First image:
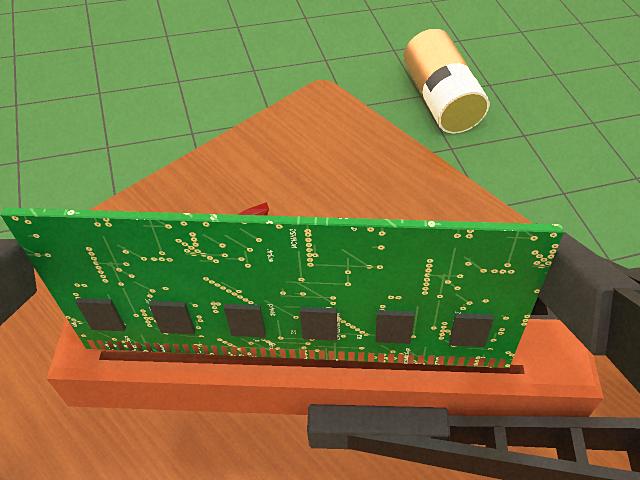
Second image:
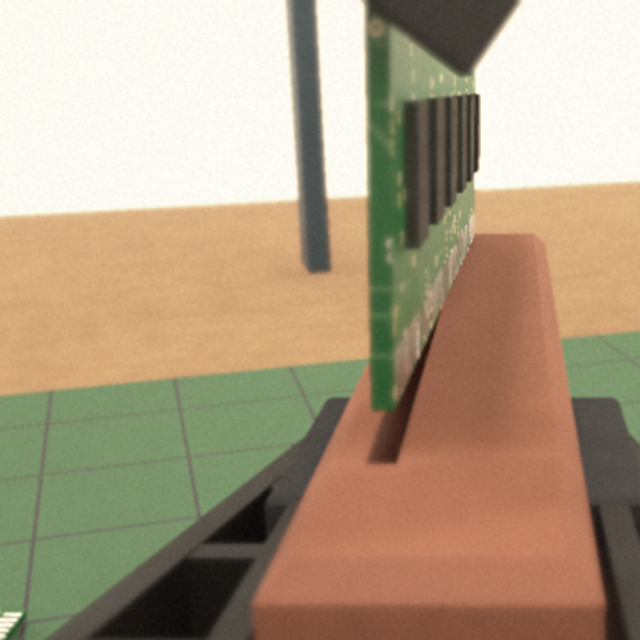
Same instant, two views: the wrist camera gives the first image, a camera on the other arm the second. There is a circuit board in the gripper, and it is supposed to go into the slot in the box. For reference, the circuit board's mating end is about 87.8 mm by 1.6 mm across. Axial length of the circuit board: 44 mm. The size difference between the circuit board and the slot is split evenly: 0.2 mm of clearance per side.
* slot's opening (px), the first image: [309, 362]
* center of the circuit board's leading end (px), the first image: [293, 355]
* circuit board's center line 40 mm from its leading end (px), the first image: [275, 234]
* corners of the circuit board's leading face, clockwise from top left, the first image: [98, 342], [497, 361], [498, 368], [96, 349]
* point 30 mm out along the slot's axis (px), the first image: [304, 282]
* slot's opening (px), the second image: [430, 312]
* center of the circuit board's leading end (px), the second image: [441, 293]
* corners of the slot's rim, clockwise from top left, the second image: [445, 244], [460, 244], [399, 455], [368, 455]
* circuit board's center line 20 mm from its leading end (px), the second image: [441, 95]
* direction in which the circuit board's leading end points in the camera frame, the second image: [-0.02, 0.96, 0.28]
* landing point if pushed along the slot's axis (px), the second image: [441, 305]
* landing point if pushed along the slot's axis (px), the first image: [293, 357]
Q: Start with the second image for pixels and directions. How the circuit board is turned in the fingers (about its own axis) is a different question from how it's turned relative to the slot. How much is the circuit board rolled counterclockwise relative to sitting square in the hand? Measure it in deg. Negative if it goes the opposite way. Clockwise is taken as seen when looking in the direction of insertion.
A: -6
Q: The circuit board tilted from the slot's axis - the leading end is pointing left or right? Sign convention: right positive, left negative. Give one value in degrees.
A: -1
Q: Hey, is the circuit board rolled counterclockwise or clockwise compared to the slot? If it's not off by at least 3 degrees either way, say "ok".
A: ok
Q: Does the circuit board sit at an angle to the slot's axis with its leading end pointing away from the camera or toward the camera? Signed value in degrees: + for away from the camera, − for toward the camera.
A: -1
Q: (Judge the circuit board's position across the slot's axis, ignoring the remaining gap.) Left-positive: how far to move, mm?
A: 1.2 mm
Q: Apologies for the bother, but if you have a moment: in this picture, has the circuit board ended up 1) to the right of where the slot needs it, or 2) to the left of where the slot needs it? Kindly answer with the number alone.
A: 1
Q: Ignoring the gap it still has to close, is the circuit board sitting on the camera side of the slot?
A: No
